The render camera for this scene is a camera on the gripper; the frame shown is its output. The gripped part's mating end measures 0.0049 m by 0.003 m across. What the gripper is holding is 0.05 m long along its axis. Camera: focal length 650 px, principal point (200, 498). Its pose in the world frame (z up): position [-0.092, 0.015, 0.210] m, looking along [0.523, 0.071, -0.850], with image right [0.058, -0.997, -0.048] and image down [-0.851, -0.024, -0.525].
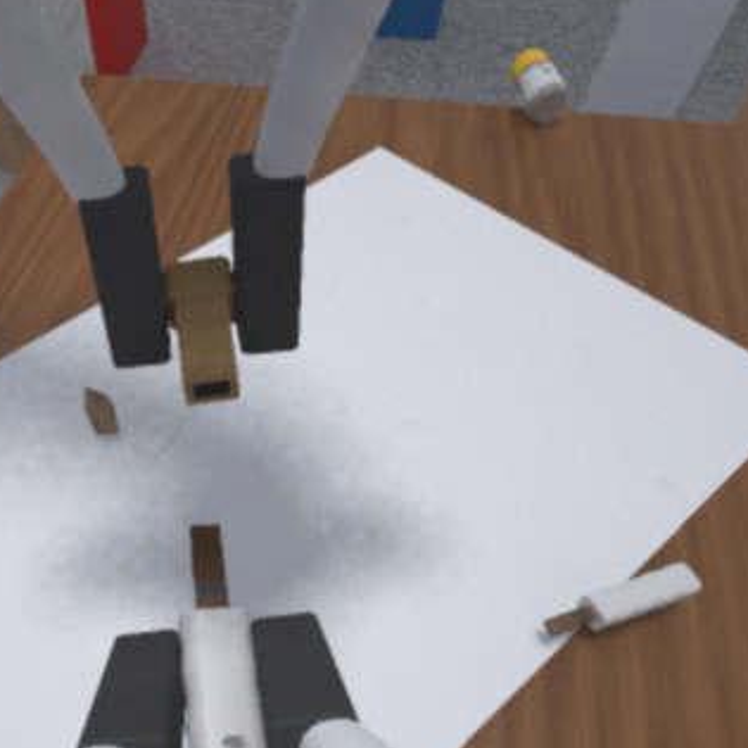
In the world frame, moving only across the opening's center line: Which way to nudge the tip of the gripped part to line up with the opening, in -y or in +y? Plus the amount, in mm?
-y, 3.4 mm
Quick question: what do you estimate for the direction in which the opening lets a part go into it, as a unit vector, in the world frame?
[0.99, 0.15, 0.06]
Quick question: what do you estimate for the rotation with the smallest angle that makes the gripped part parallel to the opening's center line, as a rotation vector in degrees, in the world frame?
[0, 0, 0]
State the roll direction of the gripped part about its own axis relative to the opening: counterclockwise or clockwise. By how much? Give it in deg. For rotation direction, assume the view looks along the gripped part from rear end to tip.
Hard to tell from this view: probably between 22° clockwise and 7° counterclockwise. A closer look or another angle would help.
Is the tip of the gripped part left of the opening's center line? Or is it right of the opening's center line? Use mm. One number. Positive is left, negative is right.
3.7
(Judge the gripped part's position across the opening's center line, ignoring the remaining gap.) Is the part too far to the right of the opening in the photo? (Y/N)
N
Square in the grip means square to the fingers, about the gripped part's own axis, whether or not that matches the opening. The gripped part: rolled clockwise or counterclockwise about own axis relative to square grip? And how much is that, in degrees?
Unclear from this view: probably between 15° clockwise and 14° counterclockwise. A closer look or another angle would help.
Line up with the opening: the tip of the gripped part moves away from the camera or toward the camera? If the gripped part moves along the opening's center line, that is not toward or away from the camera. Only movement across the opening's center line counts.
Toward
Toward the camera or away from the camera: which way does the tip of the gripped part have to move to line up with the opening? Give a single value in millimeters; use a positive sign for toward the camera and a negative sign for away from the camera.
14.0
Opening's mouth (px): (211, 389)
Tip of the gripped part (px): (203, 528)
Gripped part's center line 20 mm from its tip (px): (216, 651)
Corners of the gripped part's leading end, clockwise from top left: (189, 525), (219, 523), (218, 531), (188, 533)
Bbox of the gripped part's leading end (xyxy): [188, 523, 219, 533]
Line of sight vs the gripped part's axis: 64°
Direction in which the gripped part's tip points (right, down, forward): [-0.09, -0.88, 0.47]
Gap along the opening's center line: 16.7 mm
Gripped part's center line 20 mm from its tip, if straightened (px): (216, 651)
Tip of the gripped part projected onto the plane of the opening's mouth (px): (194, 441)
